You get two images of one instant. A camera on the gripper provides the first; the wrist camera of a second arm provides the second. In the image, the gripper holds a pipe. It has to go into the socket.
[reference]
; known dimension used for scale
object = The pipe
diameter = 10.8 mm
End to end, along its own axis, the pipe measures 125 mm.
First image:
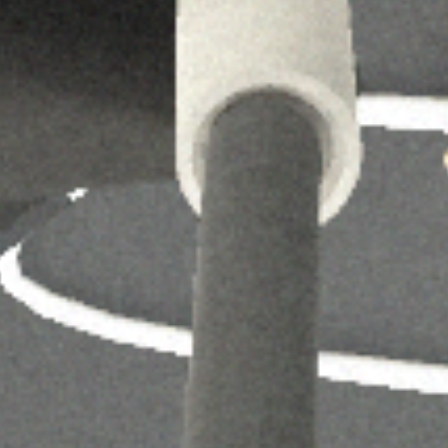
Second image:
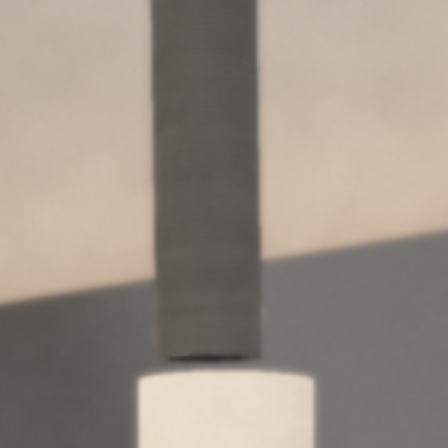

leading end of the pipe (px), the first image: (263, 156)
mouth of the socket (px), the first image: (268, 158)
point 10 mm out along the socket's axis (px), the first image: (271, 220)
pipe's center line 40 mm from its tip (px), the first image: (250, 430)
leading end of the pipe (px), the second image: (209, 358)
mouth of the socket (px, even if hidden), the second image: (226, 381)
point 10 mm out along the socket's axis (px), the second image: (226, 282)
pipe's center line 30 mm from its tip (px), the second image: (204, 60)
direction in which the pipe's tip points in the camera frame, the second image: [0.01, 1.00, 0.00]
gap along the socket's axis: 0.0023 m
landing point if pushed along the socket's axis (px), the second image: (209, 381)
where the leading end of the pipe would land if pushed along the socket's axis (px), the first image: (262, 142)
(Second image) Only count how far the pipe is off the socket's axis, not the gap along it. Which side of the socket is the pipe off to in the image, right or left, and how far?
Left, 1.7 mm
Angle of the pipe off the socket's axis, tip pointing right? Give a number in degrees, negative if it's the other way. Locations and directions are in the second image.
1
